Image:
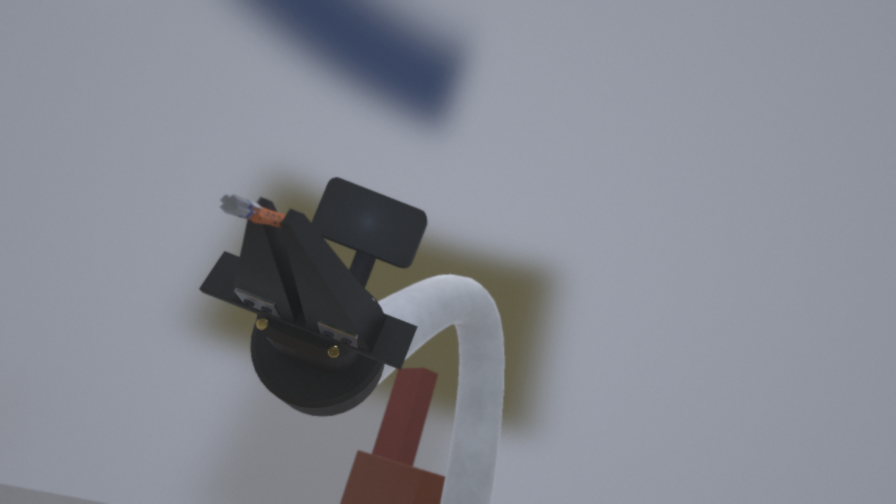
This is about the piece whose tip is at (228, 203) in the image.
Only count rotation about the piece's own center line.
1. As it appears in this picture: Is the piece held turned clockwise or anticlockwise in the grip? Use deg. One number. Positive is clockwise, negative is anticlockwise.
24.4
